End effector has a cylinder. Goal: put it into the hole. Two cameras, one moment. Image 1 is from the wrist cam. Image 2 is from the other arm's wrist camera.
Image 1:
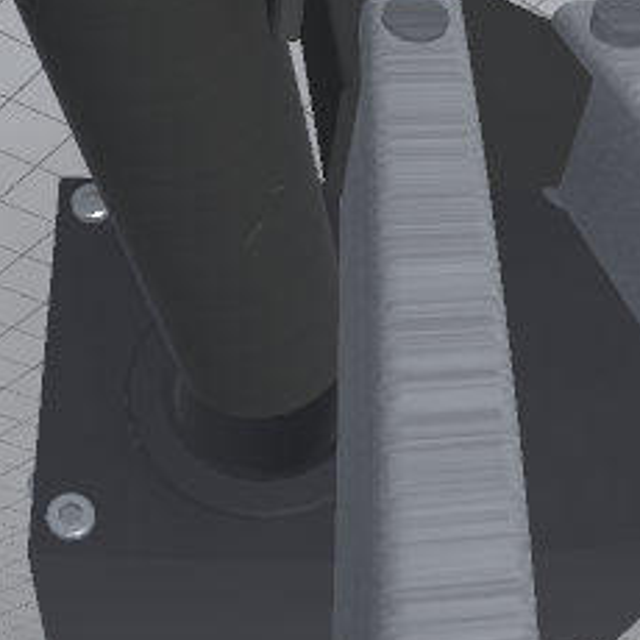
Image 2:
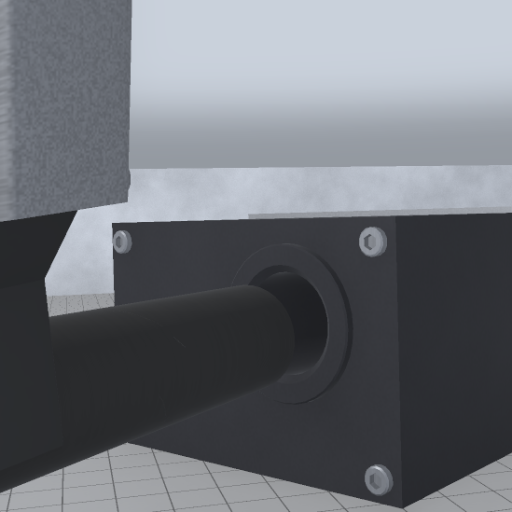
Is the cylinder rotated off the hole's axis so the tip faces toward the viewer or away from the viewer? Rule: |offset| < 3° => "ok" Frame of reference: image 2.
Away
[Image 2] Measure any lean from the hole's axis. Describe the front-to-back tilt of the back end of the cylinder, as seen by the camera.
Leaning toward the camera
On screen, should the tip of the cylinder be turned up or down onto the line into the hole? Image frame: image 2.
down
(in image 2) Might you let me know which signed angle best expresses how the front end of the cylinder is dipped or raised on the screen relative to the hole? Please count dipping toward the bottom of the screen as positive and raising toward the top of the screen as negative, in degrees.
-3°
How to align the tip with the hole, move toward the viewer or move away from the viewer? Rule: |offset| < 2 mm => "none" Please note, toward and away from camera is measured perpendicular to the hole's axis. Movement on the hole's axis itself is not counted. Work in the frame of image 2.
none
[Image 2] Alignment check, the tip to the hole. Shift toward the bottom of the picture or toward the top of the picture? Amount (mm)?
Up, 1.5 mm
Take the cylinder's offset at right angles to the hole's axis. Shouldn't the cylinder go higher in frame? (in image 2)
Yes
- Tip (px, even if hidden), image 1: [265, 345]
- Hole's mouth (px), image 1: [261, 390]
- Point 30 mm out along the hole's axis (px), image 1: [281, 282]
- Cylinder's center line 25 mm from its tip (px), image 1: [233, 249]
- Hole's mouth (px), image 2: [282, 324]
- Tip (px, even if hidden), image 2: [252, 336]
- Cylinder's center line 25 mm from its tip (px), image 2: [190, 353]
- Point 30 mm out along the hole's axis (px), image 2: [188, 340]
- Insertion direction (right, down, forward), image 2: [0.64, -0.03, 0.76]
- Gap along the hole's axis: 11.0 mm
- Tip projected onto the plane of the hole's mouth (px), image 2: [283, 330]
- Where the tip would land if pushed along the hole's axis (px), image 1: [258, 381]
